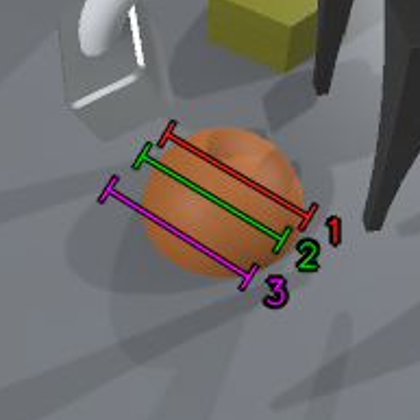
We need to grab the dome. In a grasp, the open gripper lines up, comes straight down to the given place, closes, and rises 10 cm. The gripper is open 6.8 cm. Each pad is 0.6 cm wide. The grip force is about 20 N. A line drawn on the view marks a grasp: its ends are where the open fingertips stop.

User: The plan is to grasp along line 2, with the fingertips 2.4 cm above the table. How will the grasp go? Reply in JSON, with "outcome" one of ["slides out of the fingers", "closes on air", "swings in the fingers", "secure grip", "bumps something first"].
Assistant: {"outcome": "slides out of the fingers"}
